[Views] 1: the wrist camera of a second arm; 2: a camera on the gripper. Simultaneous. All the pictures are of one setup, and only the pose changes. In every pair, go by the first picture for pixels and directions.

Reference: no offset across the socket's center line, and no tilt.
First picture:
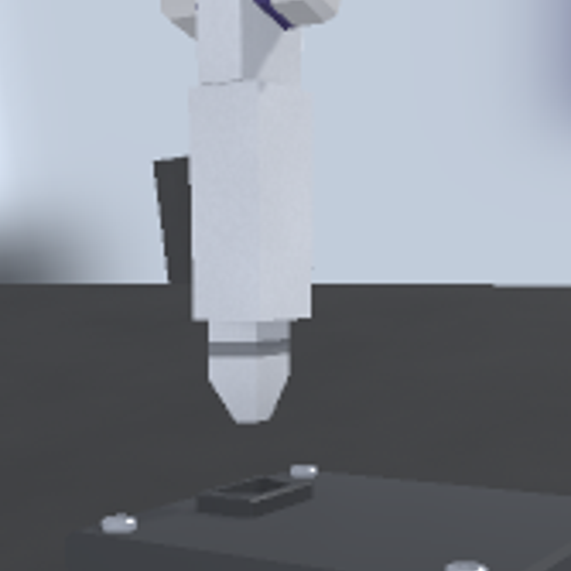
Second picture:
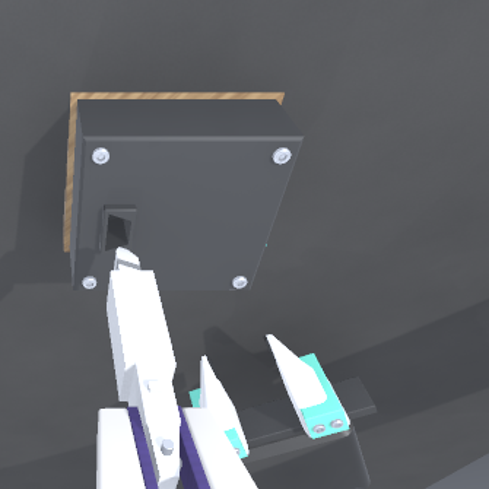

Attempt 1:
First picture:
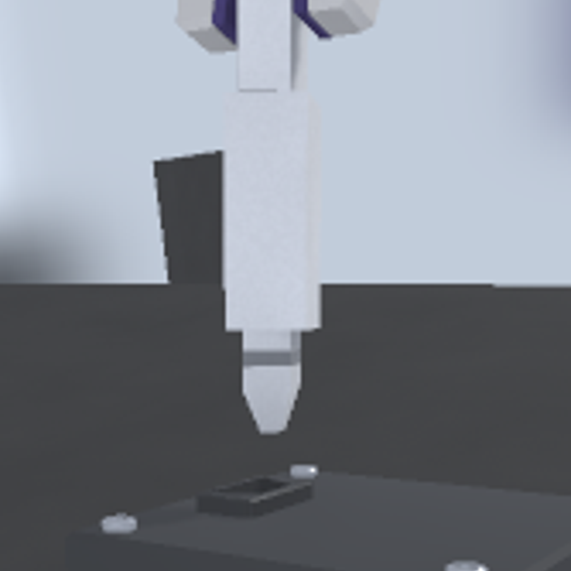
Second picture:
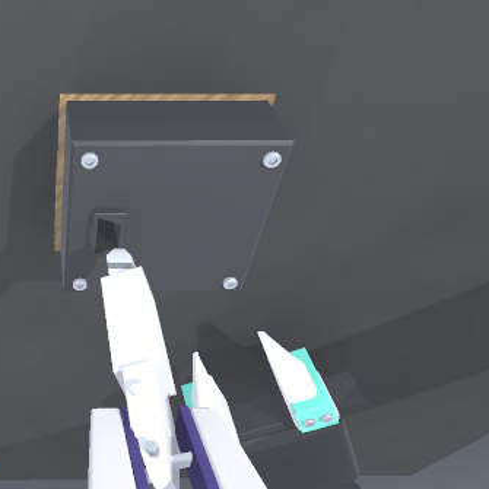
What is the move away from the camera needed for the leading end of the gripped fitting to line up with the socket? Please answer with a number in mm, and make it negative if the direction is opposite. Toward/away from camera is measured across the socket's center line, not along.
1.3
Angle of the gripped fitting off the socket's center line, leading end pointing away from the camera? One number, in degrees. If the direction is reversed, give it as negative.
-2
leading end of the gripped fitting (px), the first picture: (273, 430)
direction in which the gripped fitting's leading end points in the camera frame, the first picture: [0.00, 0.98, 0.21]

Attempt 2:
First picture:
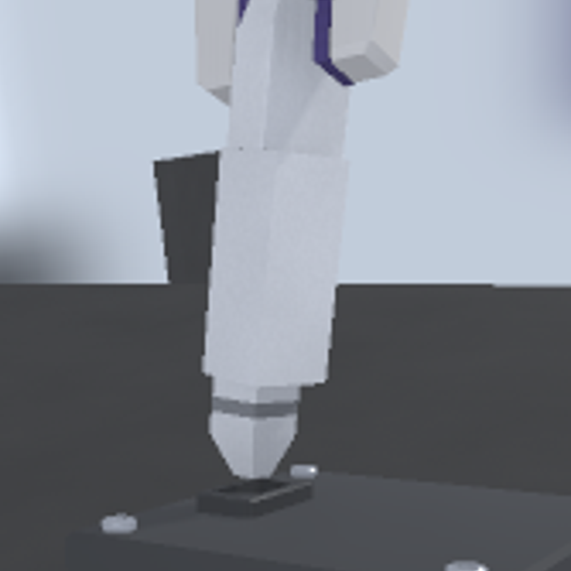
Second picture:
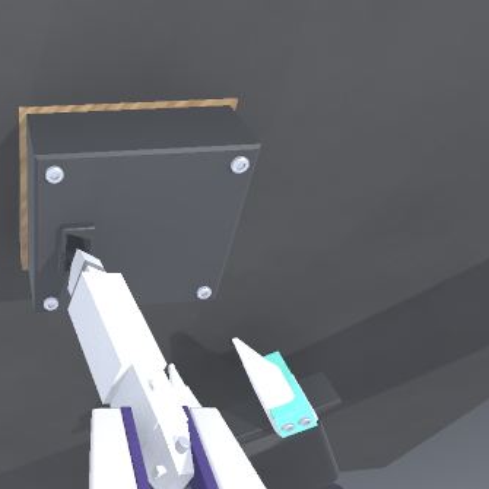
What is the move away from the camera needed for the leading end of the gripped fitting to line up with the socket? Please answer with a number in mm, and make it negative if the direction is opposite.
0.1
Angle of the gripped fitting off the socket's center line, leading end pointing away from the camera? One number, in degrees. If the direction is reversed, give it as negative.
4
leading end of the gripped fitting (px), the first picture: (255, 475)
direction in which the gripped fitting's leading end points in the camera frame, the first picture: [-0.10, 0.95, 0.31]

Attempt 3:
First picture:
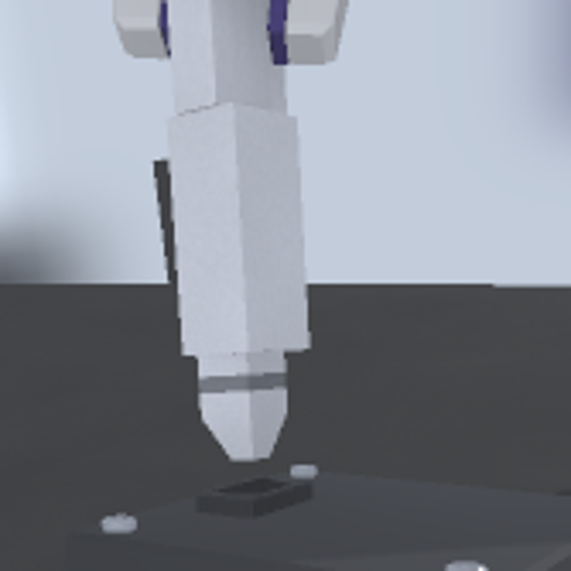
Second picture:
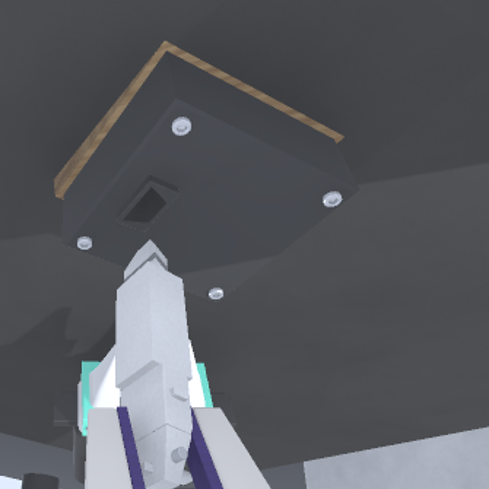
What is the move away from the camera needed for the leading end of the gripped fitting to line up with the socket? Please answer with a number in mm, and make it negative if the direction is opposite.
10.3
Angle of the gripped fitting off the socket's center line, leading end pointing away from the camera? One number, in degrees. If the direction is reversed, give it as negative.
-4
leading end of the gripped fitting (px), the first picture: (253, 458)
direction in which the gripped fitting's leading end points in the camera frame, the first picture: [0.06, 0.98, 0.17]

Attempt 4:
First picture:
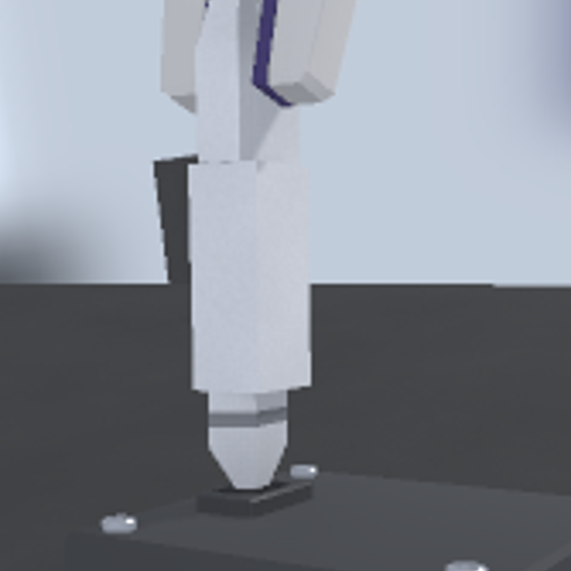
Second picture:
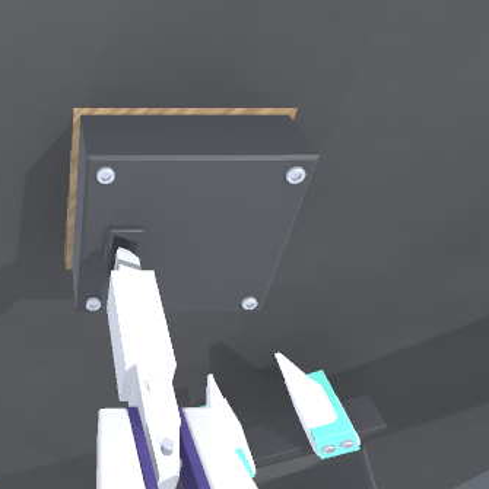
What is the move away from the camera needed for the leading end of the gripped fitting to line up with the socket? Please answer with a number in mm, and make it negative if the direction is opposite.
-0.1
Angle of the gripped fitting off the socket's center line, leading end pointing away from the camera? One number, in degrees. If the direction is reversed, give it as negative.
0
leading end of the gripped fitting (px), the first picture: (254, 485)
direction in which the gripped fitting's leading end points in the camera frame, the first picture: [0.01, 0.97, 0.24]

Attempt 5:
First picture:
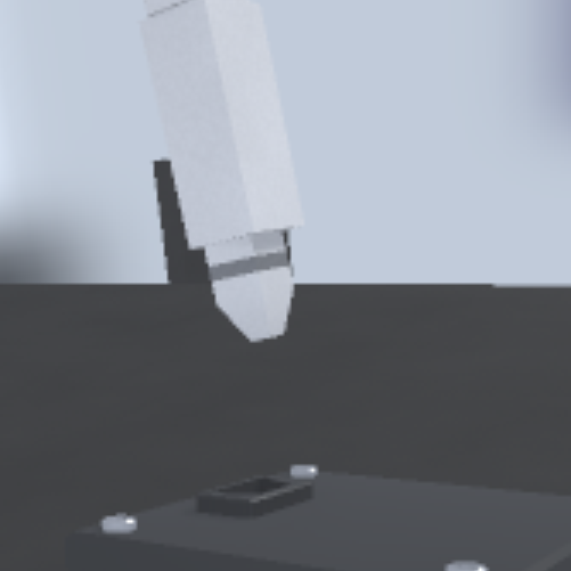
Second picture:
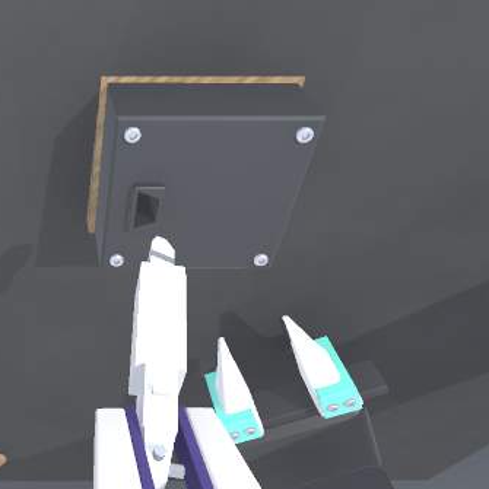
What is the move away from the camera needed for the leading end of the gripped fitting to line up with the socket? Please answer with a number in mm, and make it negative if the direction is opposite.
-3.8
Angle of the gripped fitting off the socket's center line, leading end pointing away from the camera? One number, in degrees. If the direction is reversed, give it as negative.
-1
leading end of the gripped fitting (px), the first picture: (269, 337)
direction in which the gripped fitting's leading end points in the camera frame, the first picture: [0.21, 0.95, 0.22]
